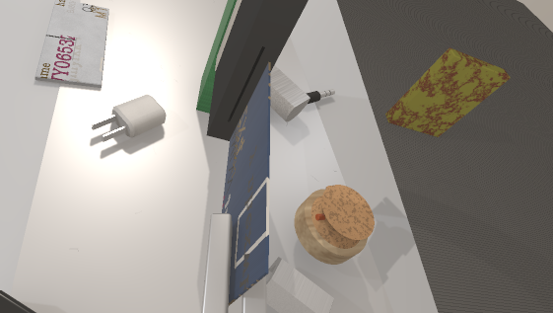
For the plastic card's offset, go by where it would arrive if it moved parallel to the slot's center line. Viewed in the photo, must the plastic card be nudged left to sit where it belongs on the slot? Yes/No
Yes
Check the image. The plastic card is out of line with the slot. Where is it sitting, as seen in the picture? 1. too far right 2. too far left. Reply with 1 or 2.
1
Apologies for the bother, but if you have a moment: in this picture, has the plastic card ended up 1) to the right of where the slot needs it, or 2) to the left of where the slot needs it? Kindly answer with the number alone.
1
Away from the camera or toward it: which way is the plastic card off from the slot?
toward
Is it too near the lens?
Yes
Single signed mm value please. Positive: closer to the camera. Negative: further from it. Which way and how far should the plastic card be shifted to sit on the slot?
-6.9
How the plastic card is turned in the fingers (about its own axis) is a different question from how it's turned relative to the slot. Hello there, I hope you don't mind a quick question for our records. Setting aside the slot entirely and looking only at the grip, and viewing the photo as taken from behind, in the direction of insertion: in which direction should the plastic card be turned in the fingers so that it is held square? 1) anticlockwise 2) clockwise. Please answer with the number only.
1
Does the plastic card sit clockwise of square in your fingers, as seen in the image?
Yes
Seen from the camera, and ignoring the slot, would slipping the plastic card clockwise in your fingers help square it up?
No
